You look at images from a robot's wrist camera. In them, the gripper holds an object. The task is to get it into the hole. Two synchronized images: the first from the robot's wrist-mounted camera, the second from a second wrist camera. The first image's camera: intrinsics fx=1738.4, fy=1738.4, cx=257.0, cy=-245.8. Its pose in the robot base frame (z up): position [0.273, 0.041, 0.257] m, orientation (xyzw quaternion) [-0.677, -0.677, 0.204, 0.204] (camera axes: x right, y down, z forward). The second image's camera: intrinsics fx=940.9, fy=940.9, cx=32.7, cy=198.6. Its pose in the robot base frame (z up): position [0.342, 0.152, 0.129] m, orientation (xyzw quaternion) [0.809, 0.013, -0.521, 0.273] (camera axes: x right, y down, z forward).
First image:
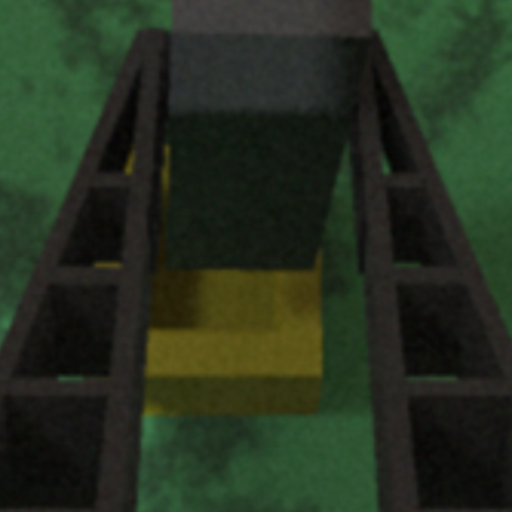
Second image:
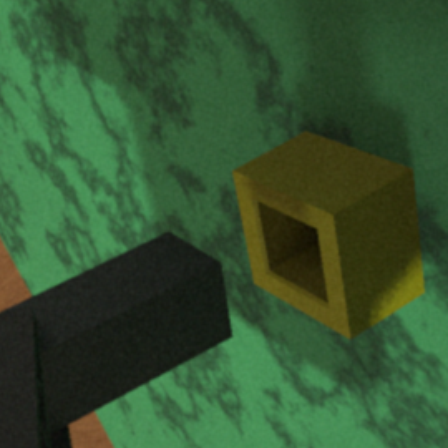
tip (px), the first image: (239, 198)
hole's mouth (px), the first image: (204, 256)
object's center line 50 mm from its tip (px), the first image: (261, 25)
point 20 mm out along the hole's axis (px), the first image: (199, 207)
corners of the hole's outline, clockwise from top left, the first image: (136, 187), (274, 187), (275, 328), (130, 328)
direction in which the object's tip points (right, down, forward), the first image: [-0.05, 0.56, 0.83]
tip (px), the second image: (200, 283)
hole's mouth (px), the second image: (289, 252)
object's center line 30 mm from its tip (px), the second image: (78, 344)
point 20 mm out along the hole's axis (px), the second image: (217, 294)
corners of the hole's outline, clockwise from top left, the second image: (254, 201), (315, 230), (326, 305), (267, 272)
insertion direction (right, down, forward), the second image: [0.85, -0.43, 0.31]
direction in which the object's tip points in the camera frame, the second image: [0.87, -0.38, 0.32]
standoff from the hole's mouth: 23.5 mm
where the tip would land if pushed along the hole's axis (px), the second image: (286, 233)
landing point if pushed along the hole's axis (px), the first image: (241, 256)

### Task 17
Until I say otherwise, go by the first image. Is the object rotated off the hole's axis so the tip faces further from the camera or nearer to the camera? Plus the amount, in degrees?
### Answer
0 degrees
